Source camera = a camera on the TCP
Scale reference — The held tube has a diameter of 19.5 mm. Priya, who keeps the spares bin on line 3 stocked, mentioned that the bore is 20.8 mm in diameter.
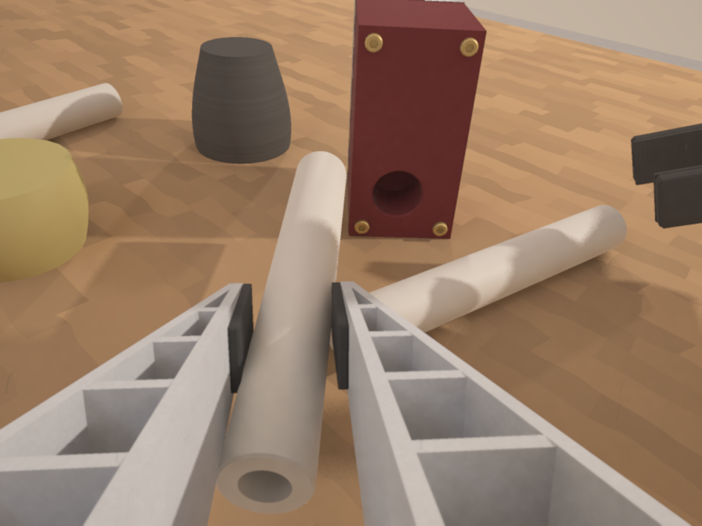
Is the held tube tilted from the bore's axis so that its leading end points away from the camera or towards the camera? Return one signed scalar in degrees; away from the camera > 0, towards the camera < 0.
1

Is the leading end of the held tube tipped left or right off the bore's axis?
Right

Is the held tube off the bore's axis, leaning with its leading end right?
Yes

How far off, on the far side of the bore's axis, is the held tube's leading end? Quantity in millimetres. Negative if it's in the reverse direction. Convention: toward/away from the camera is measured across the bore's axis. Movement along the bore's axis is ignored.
-14.4
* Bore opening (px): [397, 194]
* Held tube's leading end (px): [321, 174]
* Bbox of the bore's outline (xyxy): [372, 172, 422, 215]
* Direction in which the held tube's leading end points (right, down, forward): [0.03, -0.57, 0.82]
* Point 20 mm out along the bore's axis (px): [401, 219]
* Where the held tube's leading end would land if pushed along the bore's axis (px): [321, 167]
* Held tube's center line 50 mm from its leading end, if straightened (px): [316, 246]
